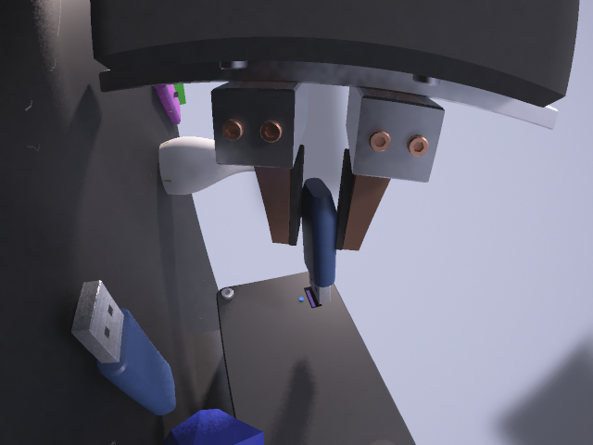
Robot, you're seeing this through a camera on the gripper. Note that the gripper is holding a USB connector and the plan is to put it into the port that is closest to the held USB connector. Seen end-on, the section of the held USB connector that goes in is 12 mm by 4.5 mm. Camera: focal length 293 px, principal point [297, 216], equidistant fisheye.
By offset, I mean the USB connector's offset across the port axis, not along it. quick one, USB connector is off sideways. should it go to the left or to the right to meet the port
to the left
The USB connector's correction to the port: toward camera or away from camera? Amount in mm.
Away from camera, 9 mm.
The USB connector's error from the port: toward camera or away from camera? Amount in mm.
Toward camera, 9 mm.
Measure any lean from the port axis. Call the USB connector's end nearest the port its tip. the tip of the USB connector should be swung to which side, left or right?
left
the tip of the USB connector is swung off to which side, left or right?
right
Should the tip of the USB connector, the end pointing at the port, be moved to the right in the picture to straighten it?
No
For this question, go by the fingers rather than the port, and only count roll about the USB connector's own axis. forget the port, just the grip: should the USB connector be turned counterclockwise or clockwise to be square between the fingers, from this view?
clockwise
